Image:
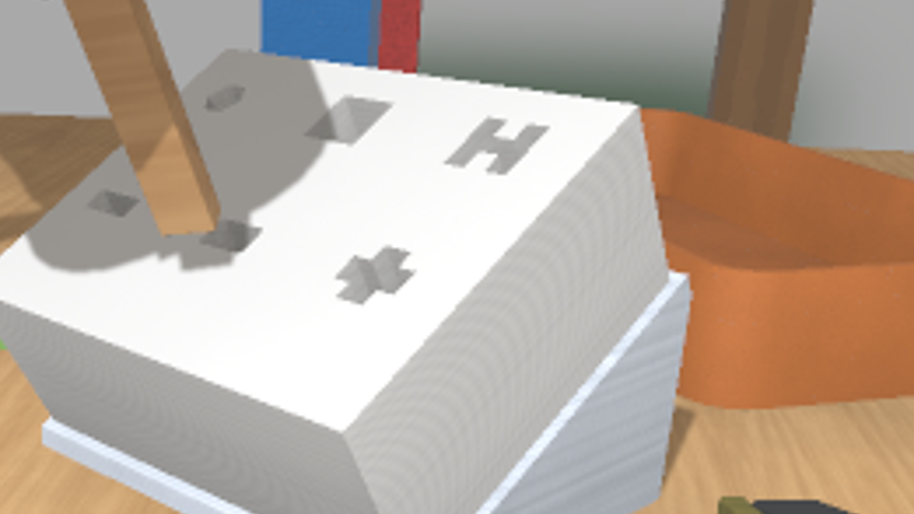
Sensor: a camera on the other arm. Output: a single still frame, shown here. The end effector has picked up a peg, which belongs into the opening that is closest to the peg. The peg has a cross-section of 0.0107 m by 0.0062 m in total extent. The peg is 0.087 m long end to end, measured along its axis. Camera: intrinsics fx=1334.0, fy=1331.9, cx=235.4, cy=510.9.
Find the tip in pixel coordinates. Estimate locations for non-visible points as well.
(191, 223)
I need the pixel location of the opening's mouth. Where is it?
(230, 235)
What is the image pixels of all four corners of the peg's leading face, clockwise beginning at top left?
(170, 215), (220, 211), (213, 231), (163, 235)
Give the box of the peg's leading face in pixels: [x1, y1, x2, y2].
[163, 211, 220, 235]
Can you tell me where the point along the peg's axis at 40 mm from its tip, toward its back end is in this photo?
(116, 30)
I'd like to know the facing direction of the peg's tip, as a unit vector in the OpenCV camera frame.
[0.27, 0.60, 0.75]
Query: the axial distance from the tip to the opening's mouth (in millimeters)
12.1 mm
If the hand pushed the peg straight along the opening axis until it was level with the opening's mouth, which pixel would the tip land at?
(216, 274)
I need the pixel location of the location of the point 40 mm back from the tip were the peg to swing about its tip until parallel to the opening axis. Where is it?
(96, 27)
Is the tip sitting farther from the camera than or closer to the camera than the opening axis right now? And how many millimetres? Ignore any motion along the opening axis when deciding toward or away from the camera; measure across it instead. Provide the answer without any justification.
Closer, 9.8 mm
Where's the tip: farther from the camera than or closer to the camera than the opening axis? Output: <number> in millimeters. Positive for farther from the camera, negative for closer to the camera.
-9.8
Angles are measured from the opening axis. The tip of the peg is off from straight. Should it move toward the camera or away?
toward
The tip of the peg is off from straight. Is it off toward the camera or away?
away
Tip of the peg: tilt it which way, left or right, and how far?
4° to the right
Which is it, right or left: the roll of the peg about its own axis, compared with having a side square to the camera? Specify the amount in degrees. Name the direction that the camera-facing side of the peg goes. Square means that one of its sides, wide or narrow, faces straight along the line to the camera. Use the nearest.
Left, 27°
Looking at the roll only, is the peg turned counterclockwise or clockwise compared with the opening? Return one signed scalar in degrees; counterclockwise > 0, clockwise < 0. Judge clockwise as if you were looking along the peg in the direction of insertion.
30
